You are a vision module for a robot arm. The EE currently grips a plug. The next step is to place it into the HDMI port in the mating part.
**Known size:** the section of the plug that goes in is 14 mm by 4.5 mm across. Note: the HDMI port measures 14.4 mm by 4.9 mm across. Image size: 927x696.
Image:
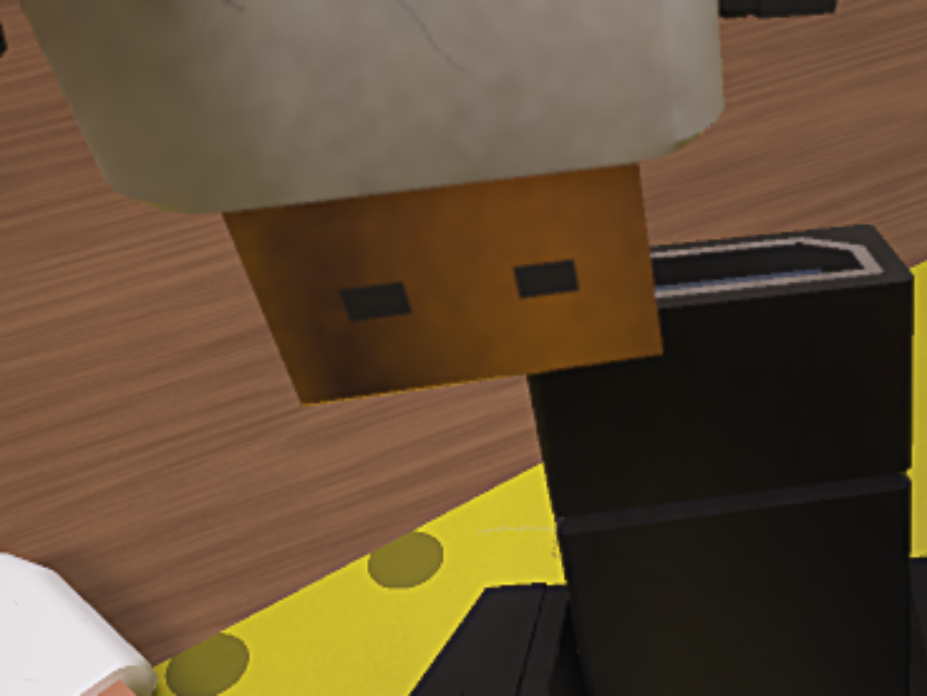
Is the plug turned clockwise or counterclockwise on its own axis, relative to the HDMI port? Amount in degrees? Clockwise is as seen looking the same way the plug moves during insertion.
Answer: Counterclockwise, 1.0°

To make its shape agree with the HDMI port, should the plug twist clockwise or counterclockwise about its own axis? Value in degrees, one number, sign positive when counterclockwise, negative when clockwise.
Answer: -1.0

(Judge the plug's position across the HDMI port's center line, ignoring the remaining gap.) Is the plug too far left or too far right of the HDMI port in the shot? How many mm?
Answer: Left, 10.2 mm

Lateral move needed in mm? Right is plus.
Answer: 10.2 mm

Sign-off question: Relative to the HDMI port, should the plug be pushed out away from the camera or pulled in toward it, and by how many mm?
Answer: Out away from the camera, 9.2 mm

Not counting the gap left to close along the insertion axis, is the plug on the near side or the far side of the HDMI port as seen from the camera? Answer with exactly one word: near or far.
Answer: near

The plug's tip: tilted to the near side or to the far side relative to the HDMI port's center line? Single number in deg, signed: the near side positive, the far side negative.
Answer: -13.4

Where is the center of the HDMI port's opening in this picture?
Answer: (708, 269)

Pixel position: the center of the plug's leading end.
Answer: (484, 350)

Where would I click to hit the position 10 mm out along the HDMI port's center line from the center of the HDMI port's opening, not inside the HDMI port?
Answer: (688, 44)

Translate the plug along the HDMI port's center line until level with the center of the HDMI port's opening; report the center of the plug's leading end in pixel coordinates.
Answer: (488, 368)

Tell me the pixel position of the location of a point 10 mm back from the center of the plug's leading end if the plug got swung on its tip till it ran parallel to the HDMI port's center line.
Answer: (429, 87)
